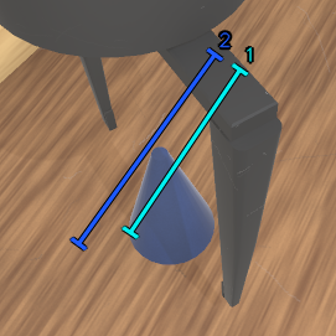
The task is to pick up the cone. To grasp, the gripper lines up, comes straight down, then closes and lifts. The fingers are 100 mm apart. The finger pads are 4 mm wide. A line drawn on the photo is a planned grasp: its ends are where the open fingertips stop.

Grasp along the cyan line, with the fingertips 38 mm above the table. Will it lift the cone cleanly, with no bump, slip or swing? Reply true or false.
true
